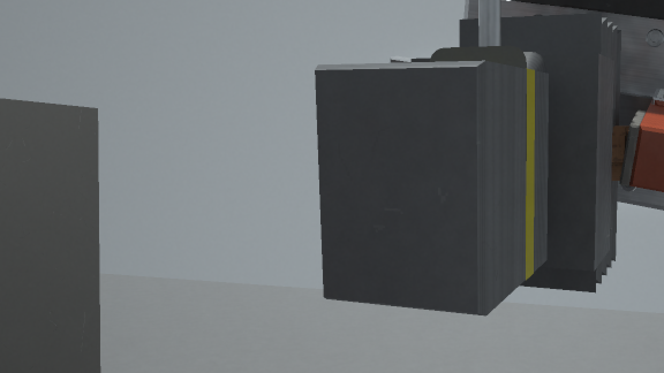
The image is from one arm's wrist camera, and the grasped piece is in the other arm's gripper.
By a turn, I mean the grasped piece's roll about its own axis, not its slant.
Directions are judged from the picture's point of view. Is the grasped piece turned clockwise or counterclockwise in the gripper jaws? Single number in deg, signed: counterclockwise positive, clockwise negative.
9

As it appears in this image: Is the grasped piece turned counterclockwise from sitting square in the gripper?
Yes

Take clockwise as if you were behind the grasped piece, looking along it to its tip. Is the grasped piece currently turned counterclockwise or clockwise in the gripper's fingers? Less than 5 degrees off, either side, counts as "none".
Clockwise

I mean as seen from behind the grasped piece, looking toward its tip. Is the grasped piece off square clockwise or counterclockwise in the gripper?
Clockwise
